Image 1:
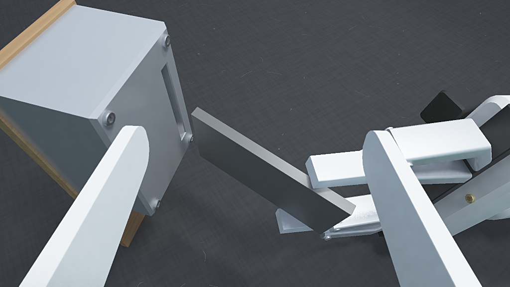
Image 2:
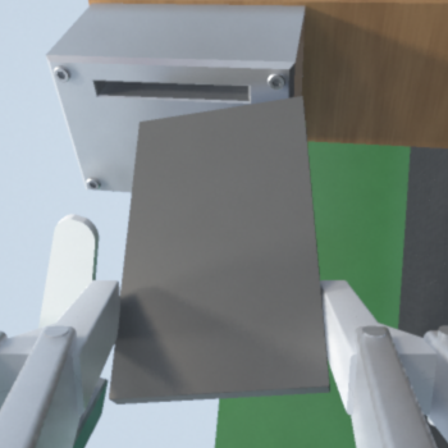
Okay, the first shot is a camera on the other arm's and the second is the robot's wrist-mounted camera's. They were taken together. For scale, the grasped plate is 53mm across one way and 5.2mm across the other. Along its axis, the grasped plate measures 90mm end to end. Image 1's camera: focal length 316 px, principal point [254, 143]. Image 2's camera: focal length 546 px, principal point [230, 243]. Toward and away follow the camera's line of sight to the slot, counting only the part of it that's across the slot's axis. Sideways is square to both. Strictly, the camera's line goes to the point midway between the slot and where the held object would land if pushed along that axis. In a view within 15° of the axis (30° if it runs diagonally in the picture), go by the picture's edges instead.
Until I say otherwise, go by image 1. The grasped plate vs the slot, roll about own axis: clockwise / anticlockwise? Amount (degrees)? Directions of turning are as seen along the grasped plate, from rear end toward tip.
8° anticlockwise
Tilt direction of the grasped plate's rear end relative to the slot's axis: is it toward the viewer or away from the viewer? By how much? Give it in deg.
2° toward
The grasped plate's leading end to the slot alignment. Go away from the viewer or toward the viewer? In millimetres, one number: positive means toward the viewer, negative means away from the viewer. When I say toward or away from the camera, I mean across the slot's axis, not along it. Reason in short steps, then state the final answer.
Image 1: tip at [198, 134], slot at [175, 105]
Image 2: tip at [220, 114], slot at [170, 91]
Let g be the gap along the axis, d the offset away from image 1's camera, and s the offset downward in image 1
s ≈ 12.1 mm
In image 1 it looks 16.0 mm out along the axis: 0.91 g + 0.41 d - 0.02 s = 16.0
In image 2 it looks -1.1 mm out along the axis: 0.54 g - 0.77 d + 0.34 s = -1.1
Solving: g = 11.2 mm, d = 14.7 mm
So: 14.7
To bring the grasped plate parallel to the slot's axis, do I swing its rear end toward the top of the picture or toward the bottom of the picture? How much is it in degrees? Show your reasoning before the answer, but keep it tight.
Tip at [198, 134]
50 mm back along its center line: [272, 181]
If it were straight, that would be at [283, 155]
The difference has a component of 27.6 px toward the bottom of the picture
At about 1.82 px/mm, that's 27.6 / 1.82 = 15.2 mm
Its rear end leans asin(15.2 / 50) = 18° that way, so its tip points toward the top of the picture
So: 18° up
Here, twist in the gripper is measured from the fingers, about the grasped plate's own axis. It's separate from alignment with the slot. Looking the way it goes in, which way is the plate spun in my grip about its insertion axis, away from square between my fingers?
Counterclockwise
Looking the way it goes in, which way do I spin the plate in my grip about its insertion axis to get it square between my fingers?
Clockwise
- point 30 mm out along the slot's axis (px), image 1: [228, 118]
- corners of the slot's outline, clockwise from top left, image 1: [167, 63], [185, 132], [181, 139], [161, 70]
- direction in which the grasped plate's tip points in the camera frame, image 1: [-0.84, -0.52, 0.18]
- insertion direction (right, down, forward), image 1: [-0.96, -0.24, 0.15]
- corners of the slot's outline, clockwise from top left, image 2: [94, 81], [248, 86], [249, 102], [98, 96]
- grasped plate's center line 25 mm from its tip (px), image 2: [219, 177]
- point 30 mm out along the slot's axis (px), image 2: [146, 141]
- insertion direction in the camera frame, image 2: [0.17, -0.69, 0.70]
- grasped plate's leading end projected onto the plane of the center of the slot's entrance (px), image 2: [226, 97]
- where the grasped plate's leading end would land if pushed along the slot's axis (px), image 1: [180, 129]
